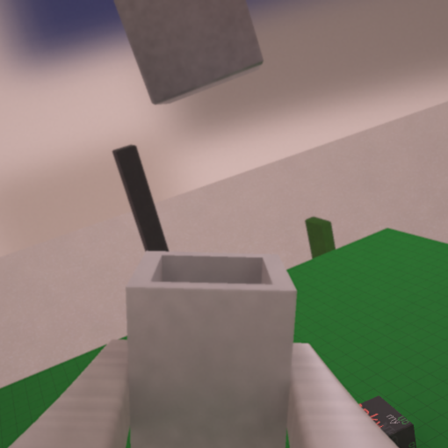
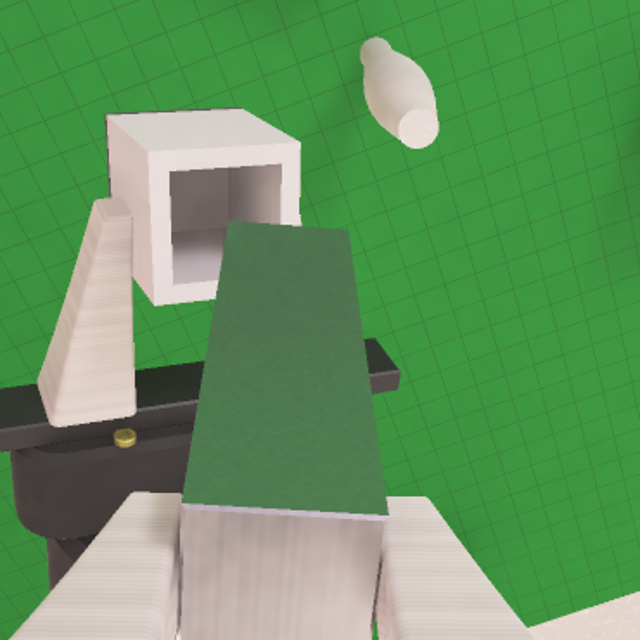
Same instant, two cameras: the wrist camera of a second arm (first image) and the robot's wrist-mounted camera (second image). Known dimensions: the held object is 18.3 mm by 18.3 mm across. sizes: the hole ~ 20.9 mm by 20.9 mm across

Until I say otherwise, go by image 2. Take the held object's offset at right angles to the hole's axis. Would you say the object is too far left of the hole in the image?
Yes
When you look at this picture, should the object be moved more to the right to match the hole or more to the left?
right
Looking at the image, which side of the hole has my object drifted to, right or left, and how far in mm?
Left, 1 mm
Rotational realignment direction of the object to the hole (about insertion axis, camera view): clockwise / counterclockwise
counterclockwise
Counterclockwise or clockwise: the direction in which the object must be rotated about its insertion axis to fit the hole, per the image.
counterclockwise
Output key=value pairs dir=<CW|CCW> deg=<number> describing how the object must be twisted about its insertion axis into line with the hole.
dir=CCW deg=3
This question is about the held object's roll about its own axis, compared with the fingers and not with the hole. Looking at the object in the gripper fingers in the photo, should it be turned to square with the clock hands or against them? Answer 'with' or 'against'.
against
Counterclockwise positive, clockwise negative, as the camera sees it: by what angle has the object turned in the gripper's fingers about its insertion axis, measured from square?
-3°
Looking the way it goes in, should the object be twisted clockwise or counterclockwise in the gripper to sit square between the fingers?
It should be twisted counterclockwise in the gripper.
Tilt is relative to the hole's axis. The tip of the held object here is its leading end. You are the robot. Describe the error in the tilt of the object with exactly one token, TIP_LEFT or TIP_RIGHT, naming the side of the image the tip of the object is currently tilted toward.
TIP_RIGHT
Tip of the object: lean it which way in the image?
Left
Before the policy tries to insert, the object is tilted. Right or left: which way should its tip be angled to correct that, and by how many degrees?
Left, 21 degrees
